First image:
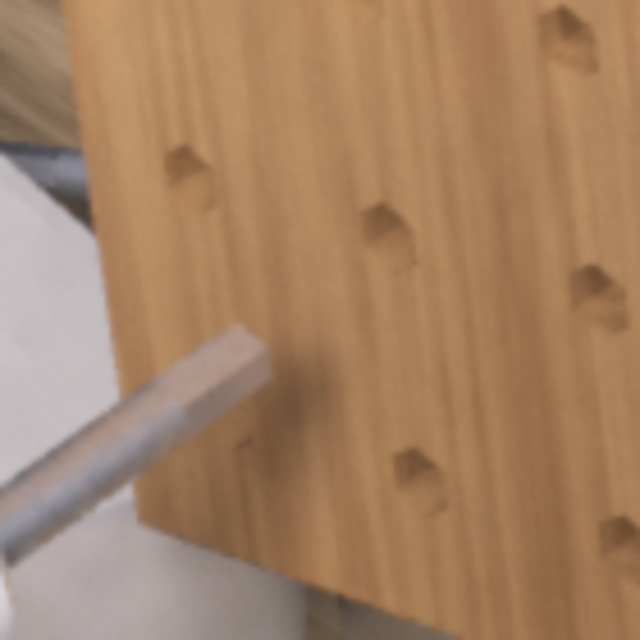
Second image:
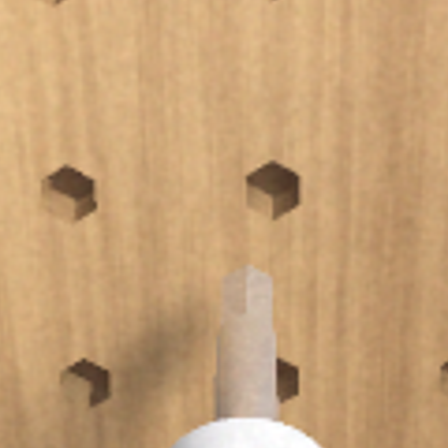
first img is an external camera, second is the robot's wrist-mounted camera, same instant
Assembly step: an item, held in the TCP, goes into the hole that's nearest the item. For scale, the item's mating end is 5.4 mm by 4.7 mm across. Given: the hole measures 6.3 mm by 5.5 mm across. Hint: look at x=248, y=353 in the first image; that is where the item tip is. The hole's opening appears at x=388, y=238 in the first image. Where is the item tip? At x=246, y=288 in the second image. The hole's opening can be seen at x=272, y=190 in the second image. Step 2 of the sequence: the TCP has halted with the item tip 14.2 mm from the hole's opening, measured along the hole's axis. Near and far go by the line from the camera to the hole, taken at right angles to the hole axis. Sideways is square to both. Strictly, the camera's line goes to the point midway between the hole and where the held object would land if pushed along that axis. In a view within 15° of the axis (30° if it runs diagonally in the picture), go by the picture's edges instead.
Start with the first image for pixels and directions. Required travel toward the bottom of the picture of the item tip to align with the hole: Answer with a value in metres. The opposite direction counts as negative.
-0.002
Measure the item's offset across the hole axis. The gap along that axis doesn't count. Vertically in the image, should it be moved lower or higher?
Higher
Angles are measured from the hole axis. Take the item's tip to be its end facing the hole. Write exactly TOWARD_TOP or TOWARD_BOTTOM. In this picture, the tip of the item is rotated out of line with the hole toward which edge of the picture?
TOWARD_TOP
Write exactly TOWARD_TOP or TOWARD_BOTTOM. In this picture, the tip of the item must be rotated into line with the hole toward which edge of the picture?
TOWARD_BOTTOM
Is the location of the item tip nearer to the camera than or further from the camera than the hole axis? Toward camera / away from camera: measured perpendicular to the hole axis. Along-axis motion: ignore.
Further
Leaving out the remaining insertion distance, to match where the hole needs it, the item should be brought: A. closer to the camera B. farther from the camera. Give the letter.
A
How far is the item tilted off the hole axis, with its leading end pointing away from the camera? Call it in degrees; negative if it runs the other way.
-2
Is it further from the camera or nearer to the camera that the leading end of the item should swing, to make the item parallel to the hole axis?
Further
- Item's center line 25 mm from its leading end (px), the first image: x=28, y=510
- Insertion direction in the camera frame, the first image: [0.72, -0.32, 0.62]
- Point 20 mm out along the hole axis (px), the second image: x=273, y=273
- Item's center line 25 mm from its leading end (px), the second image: x=245, y=430
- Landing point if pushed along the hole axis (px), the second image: x=248, y=230
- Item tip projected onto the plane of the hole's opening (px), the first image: x=369, y=277
